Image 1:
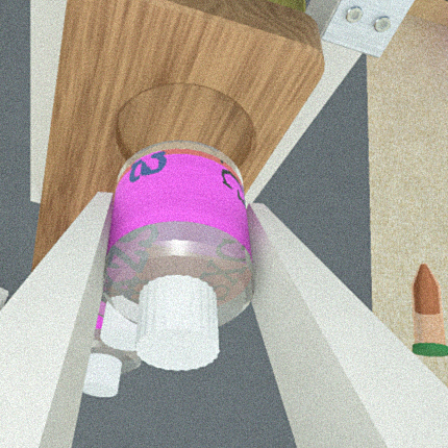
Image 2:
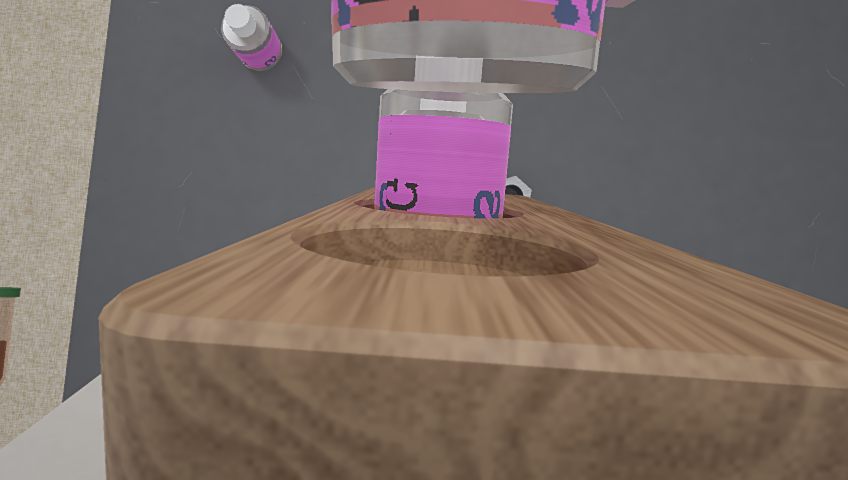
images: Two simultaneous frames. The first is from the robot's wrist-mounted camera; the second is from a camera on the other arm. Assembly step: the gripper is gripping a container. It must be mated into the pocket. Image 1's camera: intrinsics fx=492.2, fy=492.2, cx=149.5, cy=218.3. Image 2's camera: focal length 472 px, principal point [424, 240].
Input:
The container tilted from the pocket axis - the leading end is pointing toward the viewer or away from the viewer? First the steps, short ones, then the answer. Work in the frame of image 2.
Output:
Leading end at [461, 88]
10 mm back along its center line: [465, 1]
If it were straight, that would be at [467, 4]
The difference has a component of 3.1 px toward the viewer
At about 2.77 px/mm, that's 3.1 / 2.77 = 1.1 mm
Its back end leans asin(1.1 / 10) = 6° that way, so its leading end points away from the viewer
=> Away

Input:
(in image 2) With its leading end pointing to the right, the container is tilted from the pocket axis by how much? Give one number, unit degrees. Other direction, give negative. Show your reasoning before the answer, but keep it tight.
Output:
Leading end at [461, 88]
10 mm back along its center line: [465, 1]
If it were straight, that would be at [467, 4]
The difference has a component of 2.6 px to the left
At about 8.18 px/mm, that's 2.6 / 8.18 = 0.3 mm
Its back end leans asin(0.3 / 10) = 2° that way, so its leading end points to the right
=> 2

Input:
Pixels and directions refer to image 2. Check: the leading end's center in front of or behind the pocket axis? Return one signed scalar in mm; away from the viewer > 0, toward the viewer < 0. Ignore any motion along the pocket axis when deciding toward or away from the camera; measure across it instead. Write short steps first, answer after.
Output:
Image 2: leading end at [461, 88], pocket at [443, 240]
Image 1: leading end at [179, 185], pocket at [182, 144]
Let g be the gap along the axis, d the offset away from image 2's camera, and s the offset to the right in image 2
s ≈ 0.9 mm
In image 2 it looks 19.4 mm out along the axis: 0.99 g + 0.16 d = 19.4
In image 1 it looks 10.6 mm out along the axis: 0.68 g + 0.71 d - 0.2 s = 10.6
Solving: g = 20.3 mm, d = -4.2 mm
=> -4.2
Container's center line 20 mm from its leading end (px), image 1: [178, 244]
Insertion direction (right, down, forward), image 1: [0.11, -0.78, 0.62]
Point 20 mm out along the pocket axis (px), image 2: [454, 95]
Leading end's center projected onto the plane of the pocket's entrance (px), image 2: [449, 245]
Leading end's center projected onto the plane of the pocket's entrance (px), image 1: [184, 132]
